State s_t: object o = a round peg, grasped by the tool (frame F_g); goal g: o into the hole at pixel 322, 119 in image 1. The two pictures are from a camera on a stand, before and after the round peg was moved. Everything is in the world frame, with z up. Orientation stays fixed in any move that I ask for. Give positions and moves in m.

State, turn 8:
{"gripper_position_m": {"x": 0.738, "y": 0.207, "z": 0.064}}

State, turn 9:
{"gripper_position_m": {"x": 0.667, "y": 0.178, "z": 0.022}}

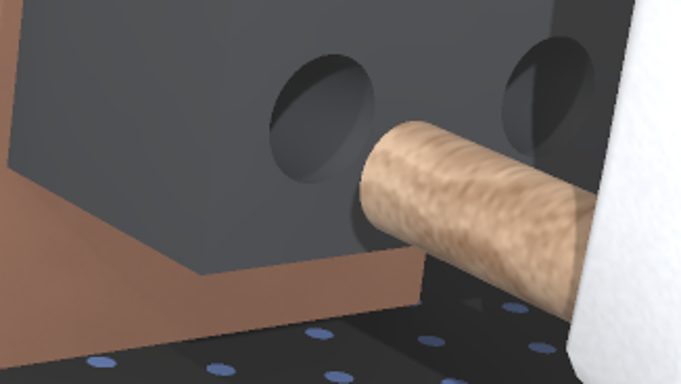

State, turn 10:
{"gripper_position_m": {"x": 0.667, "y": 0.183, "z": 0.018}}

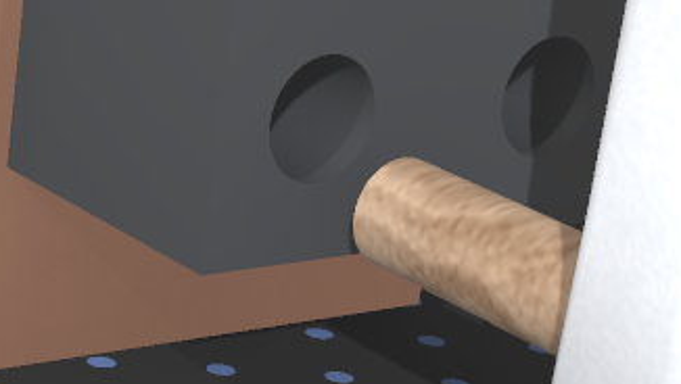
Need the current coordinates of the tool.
{"x": 0.667, "y": 0.183, "z": 0.018}
